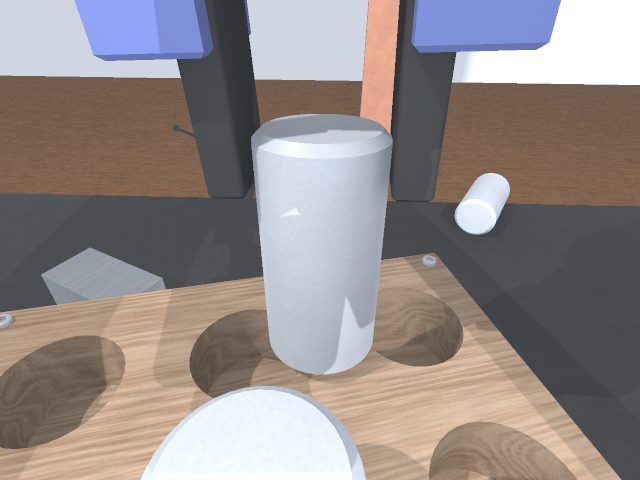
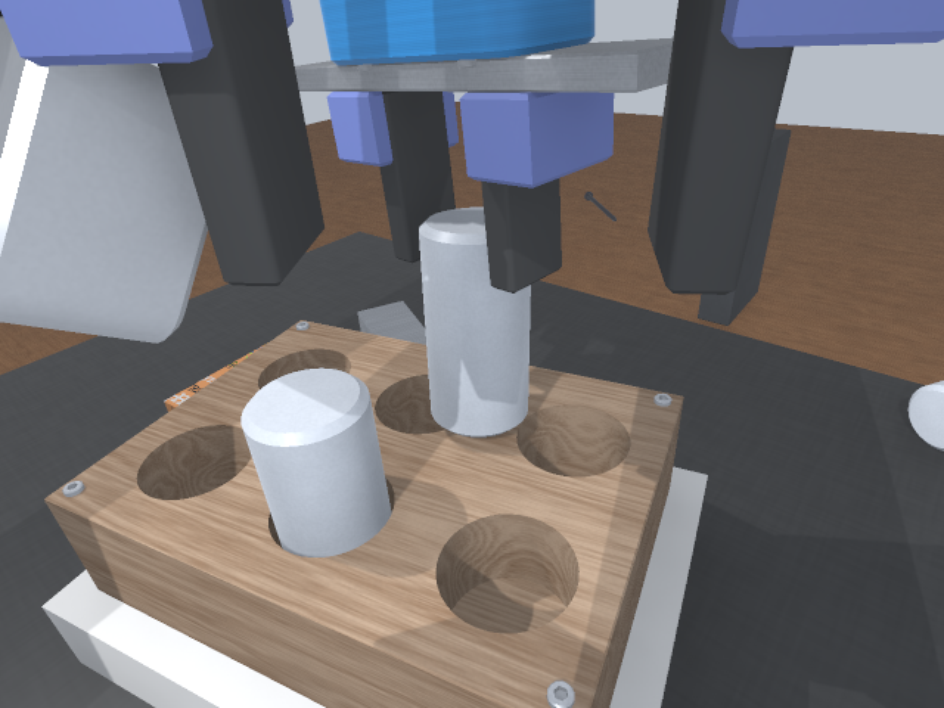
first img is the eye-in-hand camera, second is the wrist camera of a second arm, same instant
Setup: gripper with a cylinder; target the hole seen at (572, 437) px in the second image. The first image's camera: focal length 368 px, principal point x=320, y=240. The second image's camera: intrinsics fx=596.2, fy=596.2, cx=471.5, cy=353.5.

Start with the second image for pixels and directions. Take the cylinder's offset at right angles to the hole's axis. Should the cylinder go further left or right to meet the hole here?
right
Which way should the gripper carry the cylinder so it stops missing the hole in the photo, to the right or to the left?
It should carry it to the right.
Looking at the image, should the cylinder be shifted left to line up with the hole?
No
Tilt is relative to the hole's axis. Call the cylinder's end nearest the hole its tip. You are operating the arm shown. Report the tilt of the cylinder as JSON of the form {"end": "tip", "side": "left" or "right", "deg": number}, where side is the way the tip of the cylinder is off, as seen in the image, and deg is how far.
{"end": "tip", "side": "left", "deg": 2}
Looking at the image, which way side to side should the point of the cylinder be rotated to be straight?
Right
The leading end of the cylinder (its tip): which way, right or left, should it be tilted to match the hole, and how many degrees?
Right, 2°
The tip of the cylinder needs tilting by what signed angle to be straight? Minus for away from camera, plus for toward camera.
-4°
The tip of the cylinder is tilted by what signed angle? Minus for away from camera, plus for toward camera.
+4°
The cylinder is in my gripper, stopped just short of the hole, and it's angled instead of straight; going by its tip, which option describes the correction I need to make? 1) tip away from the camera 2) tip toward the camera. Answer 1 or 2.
1
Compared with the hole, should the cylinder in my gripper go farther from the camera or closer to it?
It should go closer to the camera.
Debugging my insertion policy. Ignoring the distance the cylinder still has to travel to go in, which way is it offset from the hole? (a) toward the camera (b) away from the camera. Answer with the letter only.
b
